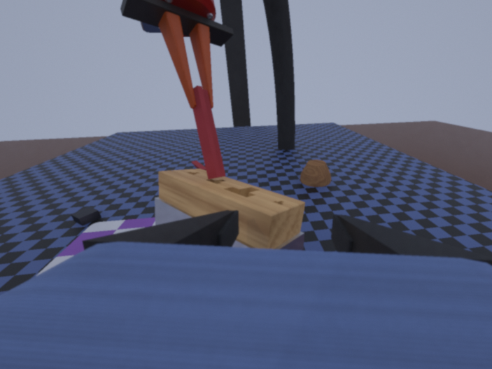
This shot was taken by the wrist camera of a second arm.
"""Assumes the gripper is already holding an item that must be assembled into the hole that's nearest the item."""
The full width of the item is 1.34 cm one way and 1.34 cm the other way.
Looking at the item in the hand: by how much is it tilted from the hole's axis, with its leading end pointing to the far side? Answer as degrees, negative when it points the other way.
-13
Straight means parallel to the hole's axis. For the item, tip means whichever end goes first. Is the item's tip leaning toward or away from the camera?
It's leaning toward the camera.
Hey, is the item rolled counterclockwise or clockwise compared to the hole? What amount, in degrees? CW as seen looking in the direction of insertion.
Unclear from this view: probably between 28 degrees clockwise and 4 degrees counterclockwise. A closer look or another angle would help.
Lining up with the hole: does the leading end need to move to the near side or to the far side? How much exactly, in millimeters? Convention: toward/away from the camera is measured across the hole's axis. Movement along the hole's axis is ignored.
Can't tell exactly from this view: probably between 10.0 mm to the near side and 7.0 mm to the far side. I'd look again from closer, or from another side.
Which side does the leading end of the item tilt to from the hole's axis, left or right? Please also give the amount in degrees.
15 degrees right
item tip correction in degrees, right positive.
-15
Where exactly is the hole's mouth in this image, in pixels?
(217, 180)
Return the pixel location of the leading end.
(218, 177)
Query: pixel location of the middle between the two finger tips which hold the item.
(202, 108)
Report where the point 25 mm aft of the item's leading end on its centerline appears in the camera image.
(212, 150)
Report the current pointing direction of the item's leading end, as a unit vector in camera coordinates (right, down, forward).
[0.18, 0.98, 0.11]
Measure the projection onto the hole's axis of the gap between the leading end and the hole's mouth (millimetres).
2.8
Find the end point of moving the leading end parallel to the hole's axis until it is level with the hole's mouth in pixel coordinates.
(218, 180)
